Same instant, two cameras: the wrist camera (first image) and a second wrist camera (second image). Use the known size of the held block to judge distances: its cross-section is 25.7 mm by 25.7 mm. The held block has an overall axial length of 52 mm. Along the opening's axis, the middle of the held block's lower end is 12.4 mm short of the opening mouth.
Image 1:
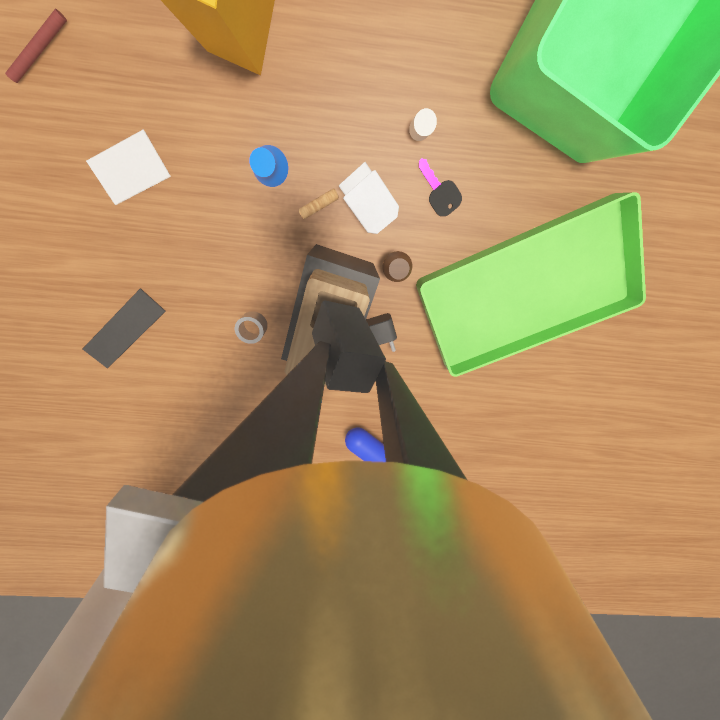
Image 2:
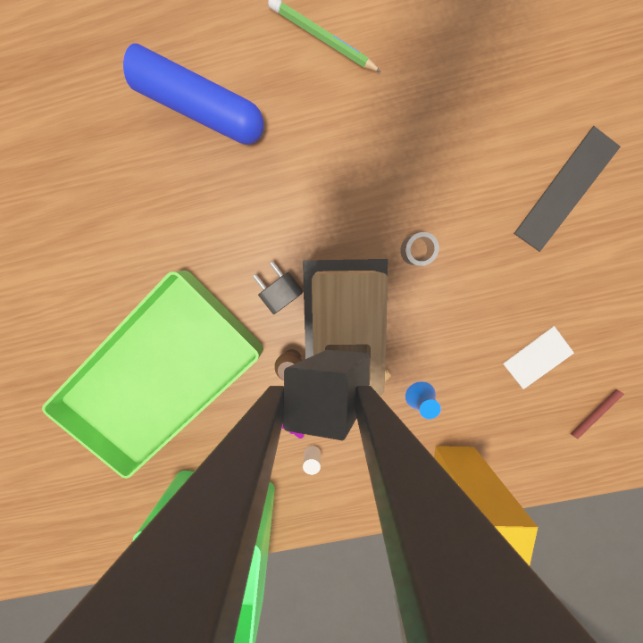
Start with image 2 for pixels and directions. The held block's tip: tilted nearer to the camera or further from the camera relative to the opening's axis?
further
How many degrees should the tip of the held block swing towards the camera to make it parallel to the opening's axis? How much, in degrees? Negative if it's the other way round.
12.8
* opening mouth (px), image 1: (333, 314)
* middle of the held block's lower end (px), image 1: (335, 321)
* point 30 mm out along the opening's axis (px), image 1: (331, 329)
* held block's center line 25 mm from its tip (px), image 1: (344, 344)
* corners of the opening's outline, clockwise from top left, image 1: (319, 290), (358, 302), (346, 337), (309, 327)
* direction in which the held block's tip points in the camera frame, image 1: [-0.26, -0.63, 0.74]
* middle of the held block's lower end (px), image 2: (345, 374)
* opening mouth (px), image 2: (347, 366)
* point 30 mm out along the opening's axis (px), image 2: (352, 387)
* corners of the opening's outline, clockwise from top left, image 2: (324, 344), (370, 344), (369, 386), (325, 387)
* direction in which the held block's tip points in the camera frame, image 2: [0.31, -0.05, 0.95]
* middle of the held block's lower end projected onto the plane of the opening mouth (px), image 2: (344, 366)
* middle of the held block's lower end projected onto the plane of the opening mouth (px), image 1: (336, 315)
